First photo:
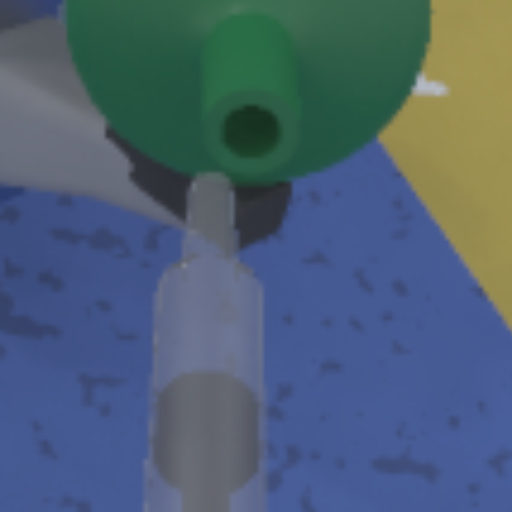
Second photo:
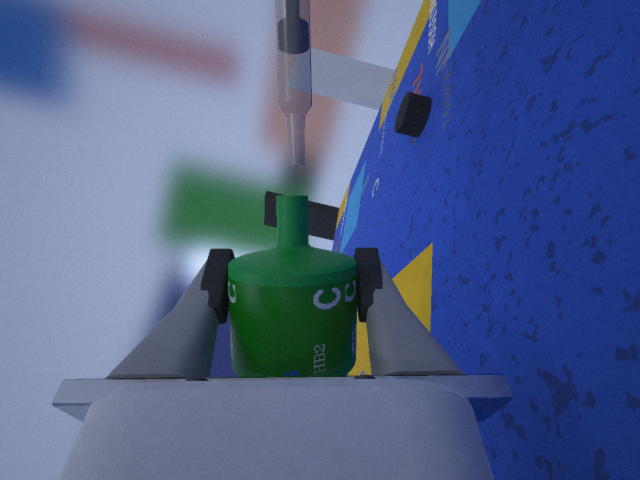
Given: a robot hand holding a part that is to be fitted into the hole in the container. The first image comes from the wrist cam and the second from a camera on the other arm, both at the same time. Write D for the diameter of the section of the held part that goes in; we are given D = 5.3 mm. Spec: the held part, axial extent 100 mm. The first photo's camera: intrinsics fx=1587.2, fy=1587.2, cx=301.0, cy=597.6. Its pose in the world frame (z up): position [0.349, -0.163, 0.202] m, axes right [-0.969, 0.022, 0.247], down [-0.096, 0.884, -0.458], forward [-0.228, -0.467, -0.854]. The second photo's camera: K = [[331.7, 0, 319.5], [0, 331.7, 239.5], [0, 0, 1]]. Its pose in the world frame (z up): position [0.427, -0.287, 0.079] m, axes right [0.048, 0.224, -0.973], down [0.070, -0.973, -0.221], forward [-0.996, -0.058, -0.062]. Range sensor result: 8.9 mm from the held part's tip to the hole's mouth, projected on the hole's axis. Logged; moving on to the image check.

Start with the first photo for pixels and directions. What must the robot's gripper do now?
Shift the part 4 mm to the right and 1 mm nearer to the camera. Then guide it straight in.
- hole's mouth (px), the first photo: x=251, y=132
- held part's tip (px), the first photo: x=211, y=190
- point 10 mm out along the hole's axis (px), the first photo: x=252, y=189
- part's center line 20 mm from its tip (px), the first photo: x=209, y=314
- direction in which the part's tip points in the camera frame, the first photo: [-0.03, -0.74, 0.68]
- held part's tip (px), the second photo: x=297, y=165
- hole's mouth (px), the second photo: x=292, y=195
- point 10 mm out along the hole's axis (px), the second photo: x=291, y=163
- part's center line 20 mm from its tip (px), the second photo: x=295, y=95
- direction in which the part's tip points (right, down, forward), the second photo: [0.02, 0.99, 0.13]
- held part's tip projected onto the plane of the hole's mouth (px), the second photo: x=297, y=195
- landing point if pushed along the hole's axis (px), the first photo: x=212, y=140
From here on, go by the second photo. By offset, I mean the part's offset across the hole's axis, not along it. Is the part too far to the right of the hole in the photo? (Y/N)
Y
